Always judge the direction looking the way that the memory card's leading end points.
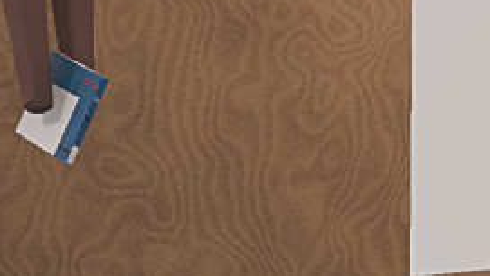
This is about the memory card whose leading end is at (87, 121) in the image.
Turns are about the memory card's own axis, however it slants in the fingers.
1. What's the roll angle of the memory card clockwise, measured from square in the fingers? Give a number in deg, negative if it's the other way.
-17

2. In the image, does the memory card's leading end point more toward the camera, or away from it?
toward

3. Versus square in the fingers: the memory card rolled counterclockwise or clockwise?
counterclockwise
